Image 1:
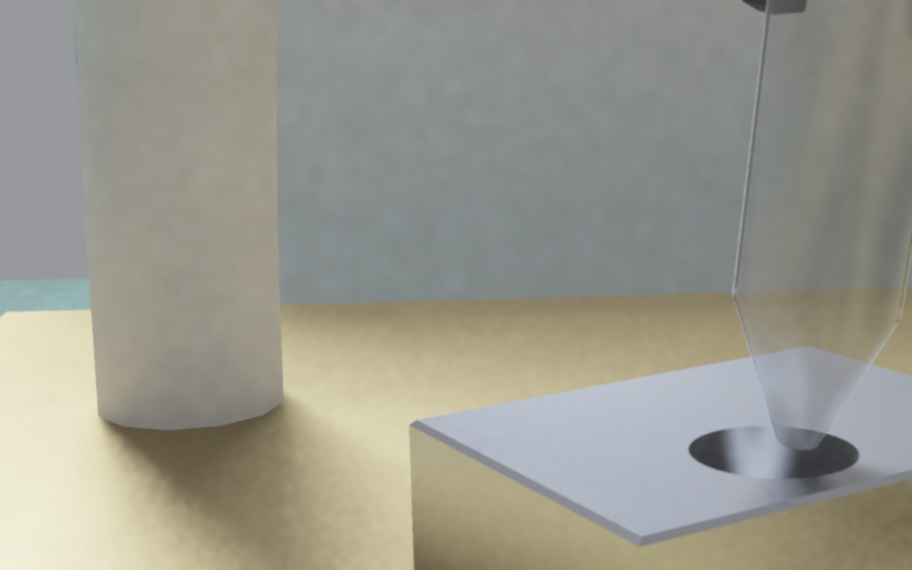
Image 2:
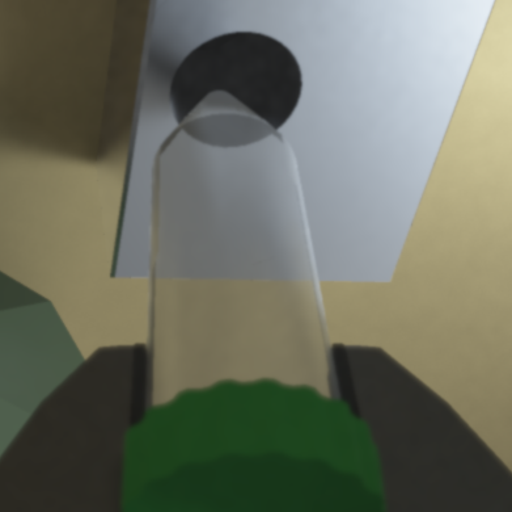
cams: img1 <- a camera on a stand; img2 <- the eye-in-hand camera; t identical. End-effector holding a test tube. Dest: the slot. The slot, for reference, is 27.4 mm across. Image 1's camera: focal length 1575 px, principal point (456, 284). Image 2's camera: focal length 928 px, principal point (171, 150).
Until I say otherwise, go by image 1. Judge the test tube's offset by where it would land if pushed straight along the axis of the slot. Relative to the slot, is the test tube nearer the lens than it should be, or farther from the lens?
Nearer

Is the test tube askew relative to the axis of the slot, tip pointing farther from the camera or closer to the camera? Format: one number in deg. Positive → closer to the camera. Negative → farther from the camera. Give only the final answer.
-5

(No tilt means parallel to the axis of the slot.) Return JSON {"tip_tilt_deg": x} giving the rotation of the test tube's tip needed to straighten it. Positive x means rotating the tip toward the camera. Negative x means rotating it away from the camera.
{"tip_tilt_deg": 5}

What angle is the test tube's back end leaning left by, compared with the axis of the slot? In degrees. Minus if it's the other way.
-6
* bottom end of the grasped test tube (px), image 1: (797, 441)
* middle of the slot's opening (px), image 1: (773, 450)
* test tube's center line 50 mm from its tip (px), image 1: (838, 138)
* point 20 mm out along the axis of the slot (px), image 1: (774, 331)
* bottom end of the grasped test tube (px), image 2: (218, 104)
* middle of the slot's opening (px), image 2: (236, 91)
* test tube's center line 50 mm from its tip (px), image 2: (231, 274)
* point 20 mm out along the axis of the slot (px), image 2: (257, 147)
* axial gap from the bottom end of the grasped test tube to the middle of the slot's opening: 2 mm
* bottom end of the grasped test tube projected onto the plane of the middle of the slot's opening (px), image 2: (216, 98)
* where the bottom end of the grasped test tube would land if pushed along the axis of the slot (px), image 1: (797, 455)

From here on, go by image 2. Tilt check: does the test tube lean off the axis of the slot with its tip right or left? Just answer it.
right
